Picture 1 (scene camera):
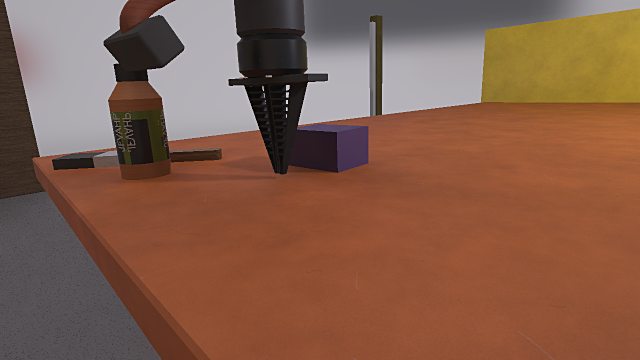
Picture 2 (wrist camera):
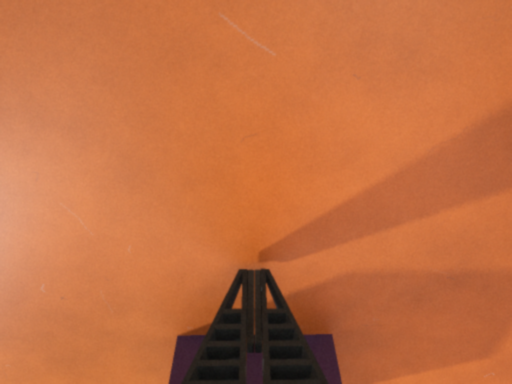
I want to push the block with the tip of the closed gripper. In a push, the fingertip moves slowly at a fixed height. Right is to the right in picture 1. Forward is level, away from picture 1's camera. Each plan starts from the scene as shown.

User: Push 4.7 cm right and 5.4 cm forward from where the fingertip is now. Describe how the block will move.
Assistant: It slides along with almost no turn.

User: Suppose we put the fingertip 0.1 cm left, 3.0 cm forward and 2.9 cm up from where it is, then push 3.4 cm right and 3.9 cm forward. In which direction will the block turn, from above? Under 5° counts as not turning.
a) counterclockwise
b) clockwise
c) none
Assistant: b

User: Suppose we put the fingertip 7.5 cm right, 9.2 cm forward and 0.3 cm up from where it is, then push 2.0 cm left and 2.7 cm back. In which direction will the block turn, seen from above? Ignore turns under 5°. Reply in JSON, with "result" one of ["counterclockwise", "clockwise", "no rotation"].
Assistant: {"result": "no rotation"}

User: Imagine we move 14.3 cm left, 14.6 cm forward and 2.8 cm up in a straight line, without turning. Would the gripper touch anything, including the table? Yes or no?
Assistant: No

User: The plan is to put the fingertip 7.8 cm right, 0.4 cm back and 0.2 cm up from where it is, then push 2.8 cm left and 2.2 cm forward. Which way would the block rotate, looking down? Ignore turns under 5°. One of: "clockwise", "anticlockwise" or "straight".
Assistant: clockwise

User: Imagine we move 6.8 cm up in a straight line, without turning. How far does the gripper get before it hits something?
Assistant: All the way
